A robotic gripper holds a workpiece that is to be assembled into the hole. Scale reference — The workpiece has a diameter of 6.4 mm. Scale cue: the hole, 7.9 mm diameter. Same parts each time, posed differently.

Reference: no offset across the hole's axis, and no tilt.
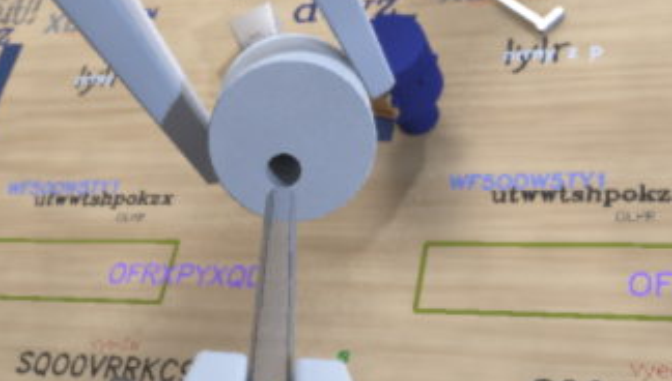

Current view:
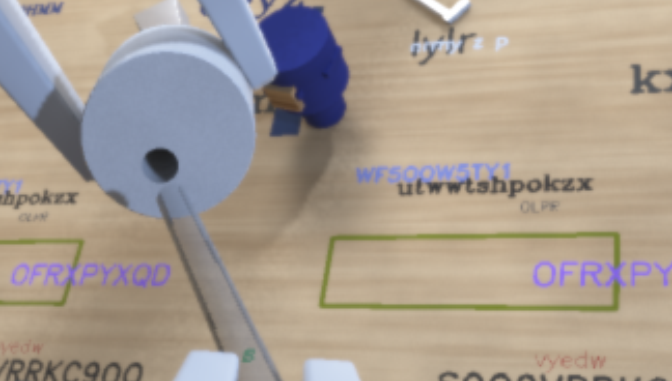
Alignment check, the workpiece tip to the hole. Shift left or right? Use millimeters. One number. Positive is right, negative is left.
-3.8
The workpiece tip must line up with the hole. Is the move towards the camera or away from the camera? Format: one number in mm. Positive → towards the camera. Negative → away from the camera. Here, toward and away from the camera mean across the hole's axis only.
1.3
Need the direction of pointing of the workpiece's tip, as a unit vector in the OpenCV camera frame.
[-0.24, -0.22, 0.94]
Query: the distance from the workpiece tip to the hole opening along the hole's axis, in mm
16.9 mm

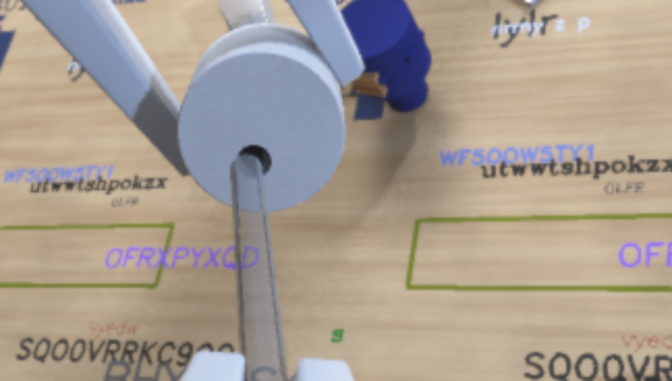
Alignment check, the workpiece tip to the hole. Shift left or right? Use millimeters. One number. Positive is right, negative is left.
1.4
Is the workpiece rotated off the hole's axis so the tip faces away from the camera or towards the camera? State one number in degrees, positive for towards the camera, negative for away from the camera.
3
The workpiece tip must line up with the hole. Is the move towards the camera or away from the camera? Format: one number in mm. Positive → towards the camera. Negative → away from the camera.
-6.0
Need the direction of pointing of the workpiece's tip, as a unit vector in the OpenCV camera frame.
[-0.07, -0.30, 0.95]
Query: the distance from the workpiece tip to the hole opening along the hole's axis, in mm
24.8 mm

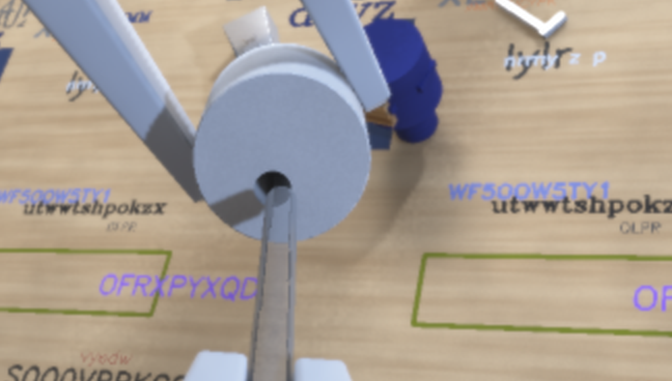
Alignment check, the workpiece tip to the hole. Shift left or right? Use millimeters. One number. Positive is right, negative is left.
-2.0
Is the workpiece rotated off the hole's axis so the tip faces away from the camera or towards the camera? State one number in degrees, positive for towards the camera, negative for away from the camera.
0
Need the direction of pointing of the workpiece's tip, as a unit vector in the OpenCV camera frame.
[0.01, -0.21, 0.98]
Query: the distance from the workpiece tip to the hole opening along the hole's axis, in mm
8.3 mm

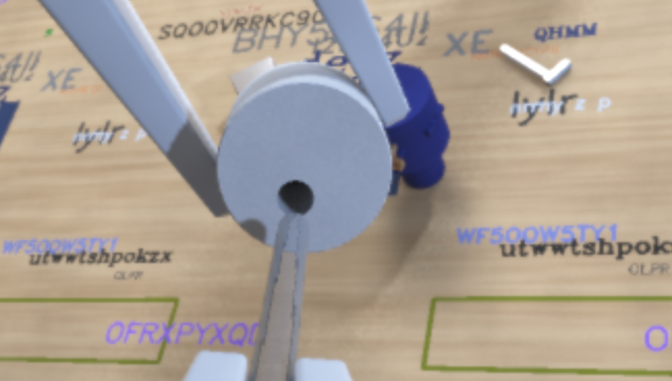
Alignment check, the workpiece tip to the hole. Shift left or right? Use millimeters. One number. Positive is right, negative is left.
0.3
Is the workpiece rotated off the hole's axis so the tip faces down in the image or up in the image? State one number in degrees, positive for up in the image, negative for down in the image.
0
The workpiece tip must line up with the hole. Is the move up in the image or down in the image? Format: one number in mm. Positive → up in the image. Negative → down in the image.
3.6
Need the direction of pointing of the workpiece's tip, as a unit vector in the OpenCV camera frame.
[0.04, -0.15, 0.99]
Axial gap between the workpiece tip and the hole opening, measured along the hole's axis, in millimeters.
Can't tell exactly when looking along the axis: probably 4 to 31 mm. A side view would settle it.
